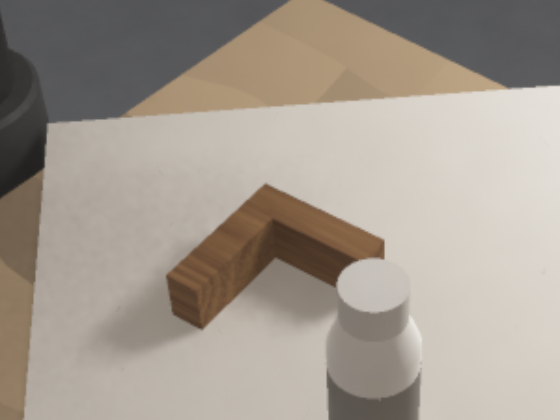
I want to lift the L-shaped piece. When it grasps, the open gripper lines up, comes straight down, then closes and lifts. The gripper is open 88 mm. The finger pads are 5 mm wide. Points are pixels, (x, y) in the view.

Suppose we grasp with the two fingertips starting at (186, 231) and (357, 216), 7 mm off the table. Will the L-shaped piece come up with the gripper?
No.
